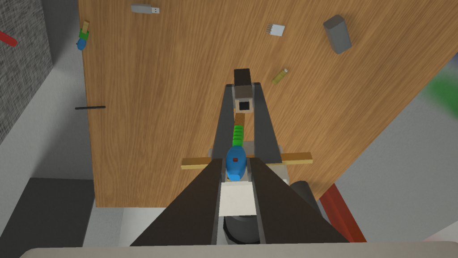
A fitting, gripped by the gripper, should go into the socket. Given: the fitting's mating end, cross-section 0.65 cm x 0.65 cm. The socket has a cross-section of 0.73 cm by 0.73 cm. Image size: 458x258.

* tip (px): (240, 116)
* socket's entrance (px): (244, 106)
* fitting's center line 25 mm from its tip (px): (238, 142)
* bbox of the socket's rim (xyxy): [239, 101, 249, 110]
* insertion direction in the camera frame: [0.00, -0.66, 0.75]
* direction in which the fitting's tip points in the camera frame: [0.09, -0.68, 0.73]
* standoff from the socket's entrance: 14 mm
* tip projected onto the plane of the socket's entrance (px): (239, 104)
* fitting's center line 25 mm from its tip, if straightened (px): (241, 141)
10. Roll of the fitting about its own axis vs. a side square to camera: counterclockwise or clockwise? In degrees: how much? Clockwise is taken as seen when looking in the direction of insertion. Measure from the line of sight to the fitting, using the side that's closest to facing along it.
Unclear from this view: probably between 18.0 degrees clockwise and 15.0 degrees counterclockwise. A closer look or another angle would help.
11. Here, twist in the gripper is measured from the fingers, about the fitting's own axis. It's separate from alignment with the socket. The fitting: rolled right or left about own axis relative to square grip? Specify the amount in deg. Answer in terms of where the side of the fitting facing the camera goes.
Unclear from this view: somewhere between 30.0 degrees left and 4.0 degrees right. I'd look again from closer, or from another side.
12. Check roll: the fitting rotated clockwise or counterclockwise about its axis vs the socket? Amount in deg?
Unclear from this view: somewhere between 6.0 degrees clockwise and 27.0 degrees counterclockwise. A closer look or another angle would help.
